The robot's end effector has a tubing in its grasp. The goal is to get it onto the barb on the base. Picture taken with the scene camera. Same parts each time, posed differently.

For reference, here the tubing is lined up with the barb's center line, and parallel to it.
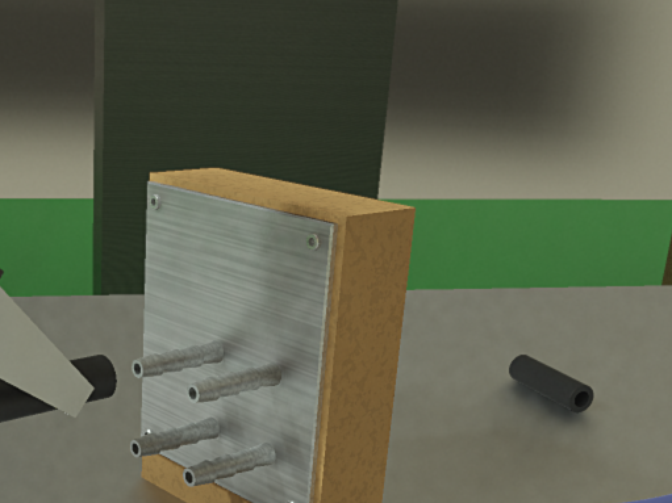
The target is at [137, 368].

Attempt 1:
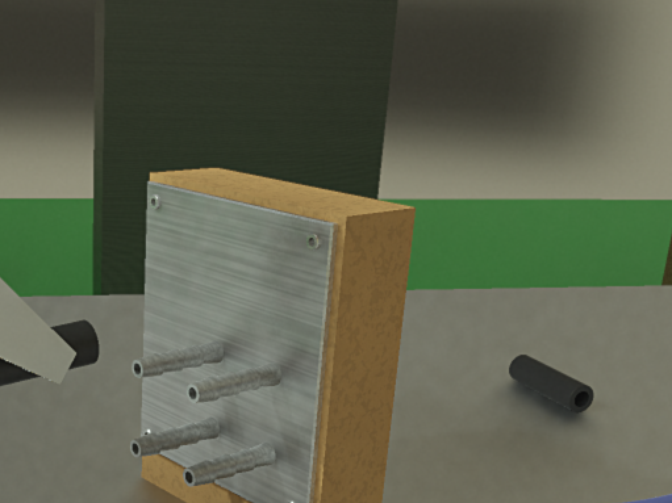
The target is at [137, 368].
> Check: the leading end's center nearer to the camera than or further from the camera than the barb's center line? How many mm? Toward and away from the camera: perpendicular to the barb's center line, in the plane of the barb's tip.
Nearer, 2 mm
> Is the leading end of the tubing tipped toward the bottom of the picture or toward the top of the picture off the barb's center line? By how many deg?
Up, 2 degrees

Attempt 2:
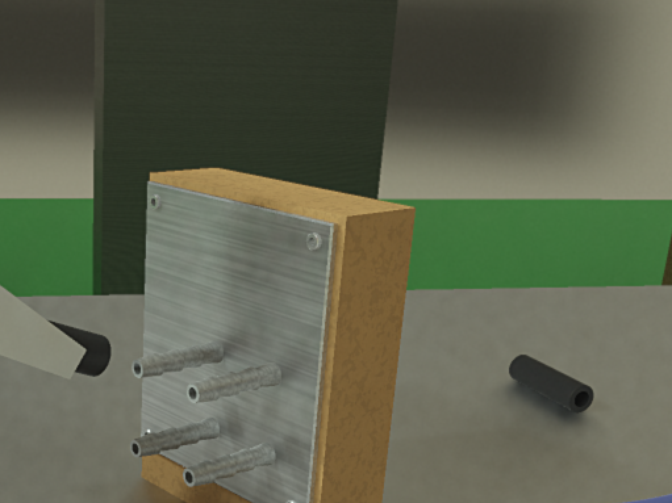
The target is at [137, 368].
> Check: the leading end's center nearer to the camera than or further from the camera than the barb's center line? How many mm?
Further, 11 mm
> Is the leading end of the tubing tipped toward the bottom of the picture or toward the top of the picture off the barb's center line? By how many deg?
Down, 20 degrees

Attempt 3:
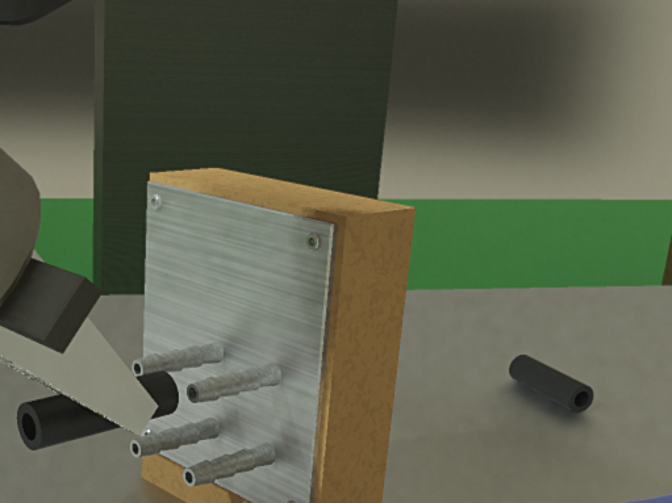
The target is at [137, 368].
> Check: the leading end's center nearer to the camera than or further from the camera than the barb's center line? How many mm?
Nearer, 14 mm
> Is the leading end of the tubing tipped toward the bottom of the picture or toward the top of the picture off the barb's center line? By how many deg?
Up, 1 degree

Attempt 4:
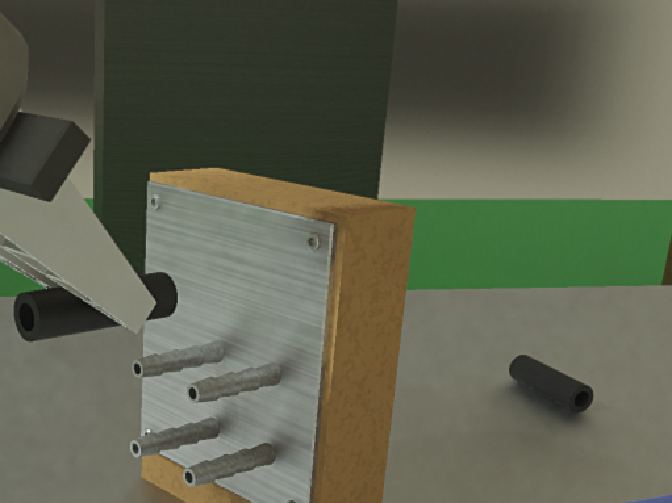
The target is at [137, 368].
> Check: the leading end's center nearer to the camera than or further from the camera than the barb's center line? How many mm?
Nearer, 19 mm
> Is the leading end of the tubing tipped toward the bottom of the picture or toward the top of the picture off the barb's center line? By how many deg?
0 degrees

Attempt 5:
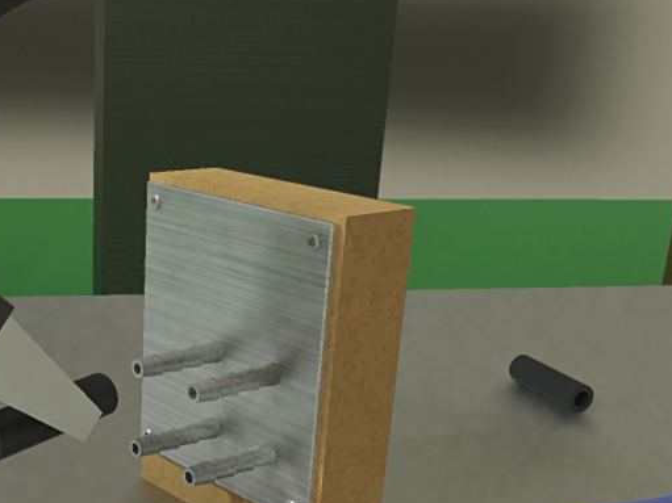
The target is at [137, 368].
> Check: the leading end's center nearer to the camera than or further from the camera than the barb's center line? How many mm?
Further, 4 mm
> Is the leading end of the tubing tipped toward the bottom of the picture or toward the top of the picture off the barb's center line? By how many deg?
Up, 7 degrees

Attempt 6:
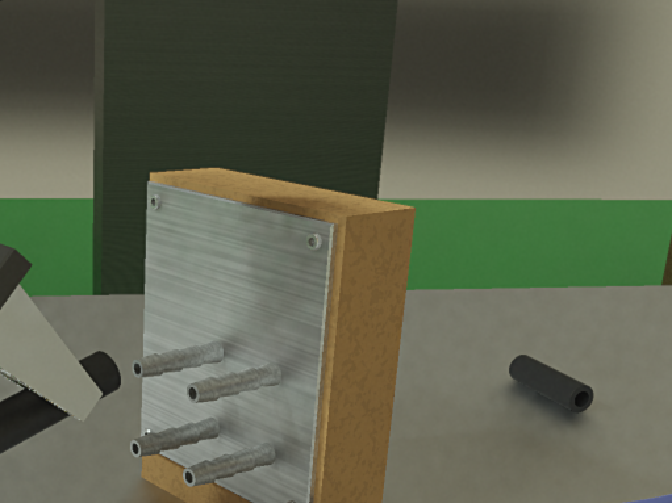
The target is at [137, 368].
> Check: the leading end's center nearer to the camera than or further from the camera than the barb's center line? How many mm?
Further, 3 mm
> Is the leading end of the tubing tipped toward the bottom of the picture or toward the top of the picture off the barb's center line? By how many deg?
Up, 14 degrees

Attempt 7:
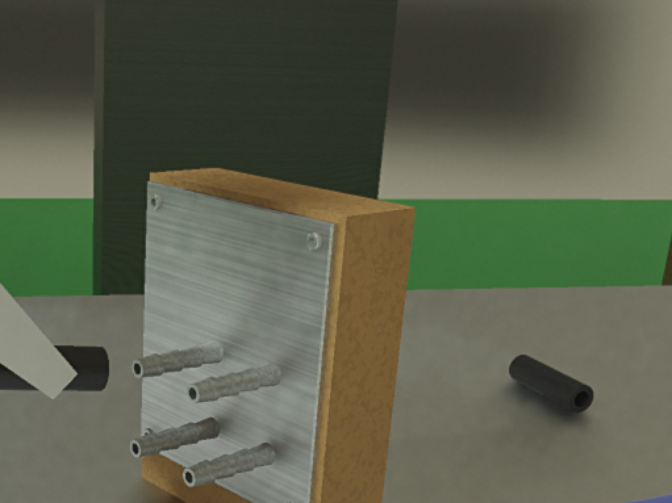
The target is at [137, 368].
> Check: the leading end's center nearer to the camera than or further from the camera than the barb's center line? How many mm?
Nearer, 2 mm
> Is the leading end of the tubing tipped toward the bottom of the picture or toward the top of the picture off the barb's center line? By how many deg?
Down, 12 degrees
